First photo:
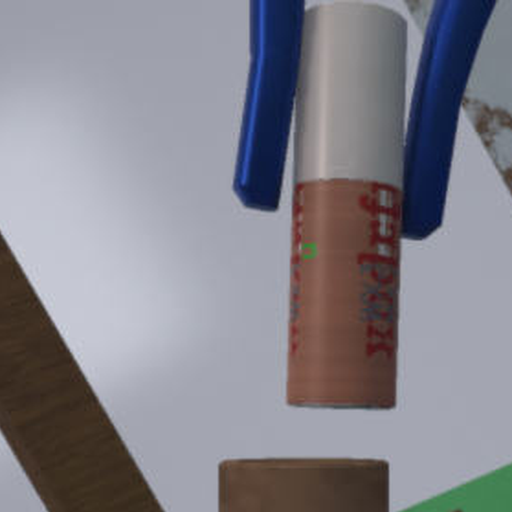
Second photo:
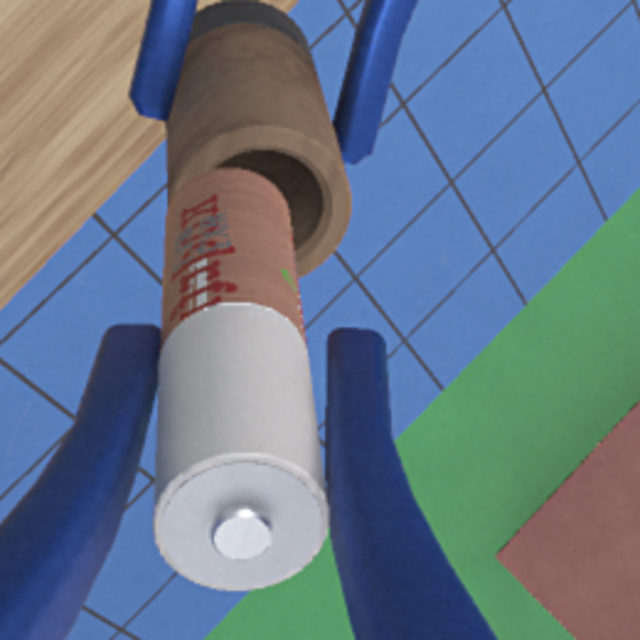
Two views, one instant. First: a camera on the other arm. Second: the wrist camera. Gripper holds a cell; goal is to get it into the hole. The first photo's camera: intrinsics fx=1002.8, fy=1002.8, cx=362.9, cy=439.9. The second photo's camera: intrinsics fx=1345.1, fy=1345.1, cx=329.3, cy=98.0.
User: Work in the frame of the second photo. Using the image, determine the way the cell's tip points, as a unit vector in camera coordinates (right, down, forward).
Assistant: [-0.09, -0.41, 0.91]
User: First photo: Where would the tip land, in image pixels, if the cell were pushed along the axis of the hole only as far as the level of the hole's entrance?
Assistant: (340, 461)
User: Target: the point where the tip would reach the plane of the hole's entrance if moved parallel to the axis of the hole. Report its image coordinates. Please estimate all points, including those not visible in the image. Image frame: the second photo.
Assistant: (224, 193)
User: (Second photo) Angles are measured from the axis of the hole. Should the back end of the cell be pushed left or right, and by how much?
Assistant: Right, 2°
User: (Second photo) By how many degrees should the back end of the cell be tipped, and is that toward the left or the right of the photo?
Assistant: 2°, toward the right.
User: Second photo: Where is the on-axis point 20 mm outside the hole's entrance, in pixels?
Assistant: (275, 301)
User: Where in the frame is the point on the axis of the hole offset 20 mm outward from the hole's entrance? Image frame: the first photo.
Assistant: (303, 308)
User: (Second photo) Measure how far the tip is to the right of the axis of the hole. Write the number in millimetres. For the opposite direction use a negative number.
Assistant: -4.0
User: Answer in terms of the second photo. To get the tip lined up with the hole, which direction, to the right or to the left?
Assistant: Right
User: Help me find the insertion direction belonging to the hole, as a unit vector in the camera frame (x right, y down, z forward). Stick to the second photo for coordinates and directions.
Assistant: [-0.12, -0.41, 0.90]
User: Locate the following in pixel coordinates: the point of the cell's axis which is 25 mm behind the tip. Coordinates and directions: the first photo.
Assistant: (346, 215)
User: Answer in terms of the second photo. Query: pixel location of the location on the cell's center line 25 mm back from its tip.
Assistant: (233, 348)
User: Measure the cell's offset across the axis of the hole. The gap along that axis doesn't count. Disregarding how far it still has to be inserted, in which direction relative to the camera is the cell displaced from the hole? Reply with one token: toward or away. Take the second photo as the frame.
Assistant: toward
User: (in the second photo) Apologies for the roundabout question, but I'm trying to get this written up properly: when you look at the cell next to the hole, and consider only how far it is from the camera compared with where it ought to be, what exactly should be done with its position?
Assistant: Move it farther from the camera
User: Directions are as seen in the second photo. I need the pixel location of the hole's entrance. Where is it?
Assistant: (260, 210)
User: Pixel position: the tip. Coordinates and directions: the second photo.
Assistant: (227, 221)
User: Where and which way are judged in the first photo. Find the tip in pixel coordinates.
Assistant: (340, 408)
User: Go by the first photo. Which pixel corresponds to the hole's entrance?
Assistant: (303, 460)
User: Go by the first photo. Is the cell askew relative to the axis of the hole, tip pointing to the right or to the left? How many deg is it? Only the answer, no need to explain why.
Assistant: 2° left
